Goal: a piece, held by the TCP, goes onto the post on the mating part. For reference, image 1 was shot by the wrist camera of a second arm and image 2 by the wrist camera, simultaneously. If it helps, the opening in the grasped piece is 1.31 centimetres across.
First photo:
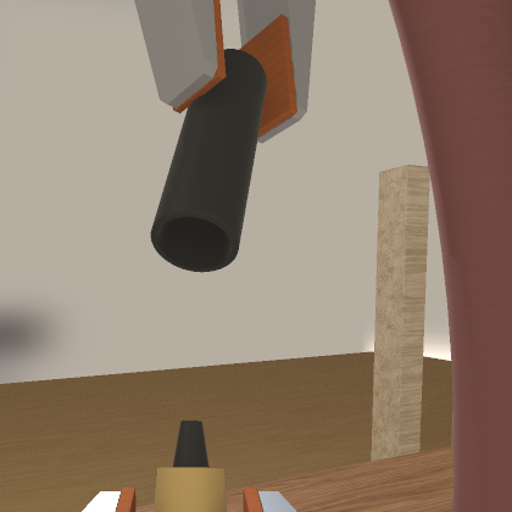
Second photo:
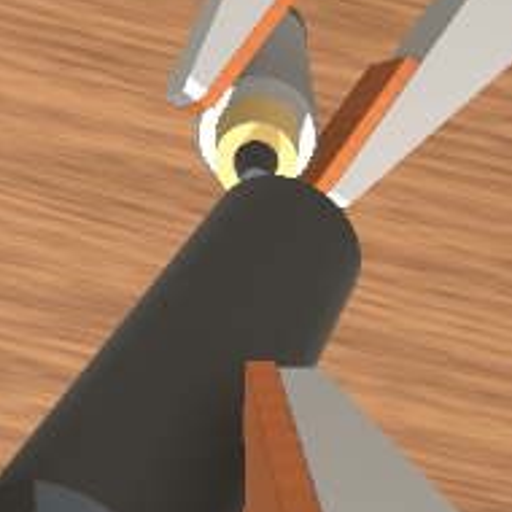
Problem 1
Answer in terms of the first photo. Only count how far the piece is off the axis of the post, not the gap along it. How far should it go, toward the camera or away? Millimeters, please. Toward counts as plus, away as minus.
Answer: -5.1 mm
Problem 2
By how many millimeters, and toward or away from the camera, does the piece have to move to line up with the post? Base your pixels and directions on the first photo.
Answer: 5.1 mm away from the camera.
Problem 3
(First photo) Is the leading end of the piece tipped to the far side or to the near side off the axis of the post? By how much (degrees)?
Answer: near side, 16 deg
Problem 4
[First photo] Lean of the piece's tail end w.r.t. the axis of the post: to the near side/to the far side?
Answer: far side
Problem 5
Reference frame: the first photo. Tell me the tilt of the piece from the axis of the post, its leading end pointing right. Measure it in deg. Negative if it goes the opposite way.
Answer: -9
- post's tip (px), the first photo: (191,421)
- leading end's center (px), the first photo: (194,244)
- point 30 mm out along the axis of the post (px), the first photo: (193,258)
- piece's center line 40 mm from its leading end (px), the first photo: (226,106)
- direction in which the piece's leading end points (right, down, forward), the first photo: [-0.18, 0.83, -0.53]
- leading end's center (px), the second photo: (283,246)
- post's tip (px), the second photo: (255,181)
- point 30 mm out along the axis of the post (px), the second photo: (251,281)
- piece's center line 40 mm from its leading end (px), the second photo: (120,502)
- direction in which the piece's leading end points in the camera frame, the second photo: [0.43, -0.28, 0.86]
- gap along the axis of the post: 30.3 mm
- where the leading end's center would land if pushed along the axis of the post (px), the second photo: (281,152)
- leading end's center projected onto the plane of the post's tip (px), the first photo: (191,417)
